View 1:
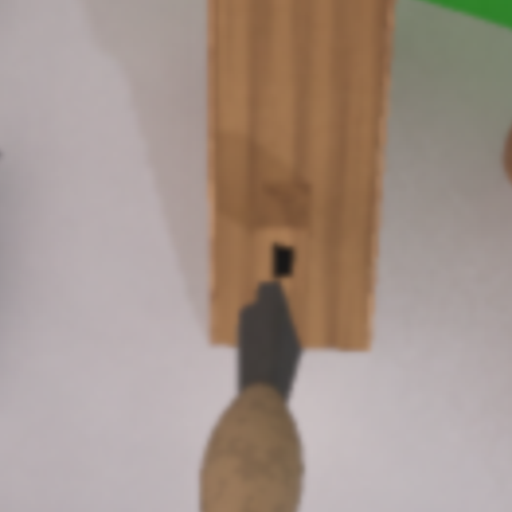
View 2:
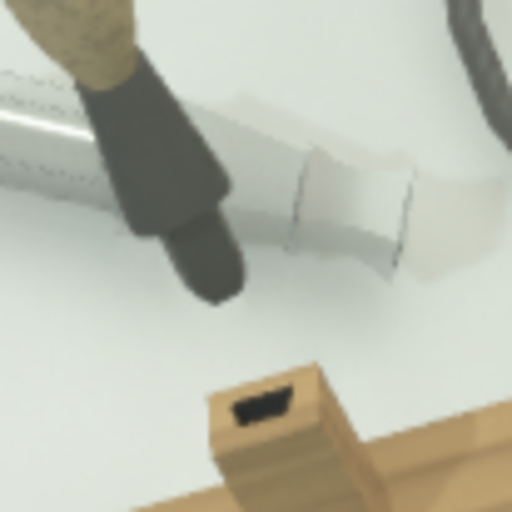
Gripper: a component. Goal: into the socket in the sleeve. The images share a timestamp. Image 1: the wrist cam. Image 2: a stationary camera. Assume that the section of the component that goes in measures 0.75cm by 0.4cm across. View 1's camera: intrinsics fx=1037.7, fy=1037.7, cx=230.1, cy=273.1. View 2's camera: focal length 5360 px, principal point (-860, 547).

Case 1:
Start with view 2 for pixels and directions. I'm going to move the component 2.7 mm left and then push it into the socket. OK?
Not yet. Roll the component 18° clockwise, as seen from its back end. Then make that move, and guide it straight in.

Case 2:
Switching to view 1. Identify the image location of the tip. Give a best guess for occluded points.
(275, 292)

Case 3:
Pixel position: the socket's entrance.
(282, 261)

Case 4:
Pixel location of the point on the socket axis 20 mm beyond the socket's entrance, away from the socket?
(279, 311)

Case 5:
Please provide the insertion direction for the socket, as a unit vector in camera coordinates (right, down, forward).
[0.07, -0.43, 0.90]

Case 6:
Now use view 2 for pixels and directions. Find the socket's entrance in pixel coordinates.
(262, 407)

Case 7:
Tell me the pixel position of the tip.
(225, 292)

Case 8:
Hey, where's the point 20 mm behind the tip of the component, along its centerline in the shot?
(162, 170)

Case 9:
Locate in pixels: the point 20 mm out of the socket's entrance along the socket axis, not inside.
(198, 293)

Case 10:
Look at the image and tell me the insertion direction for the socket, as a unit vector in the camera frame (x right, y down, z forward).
[0.49, 0.62, 0.62]

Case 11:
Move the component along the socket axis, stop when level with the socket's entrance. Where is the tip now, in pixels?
(283, 395)

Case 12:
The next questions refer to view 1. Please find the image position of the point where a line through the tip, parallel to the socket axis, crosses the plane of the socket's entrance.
(278, 249)
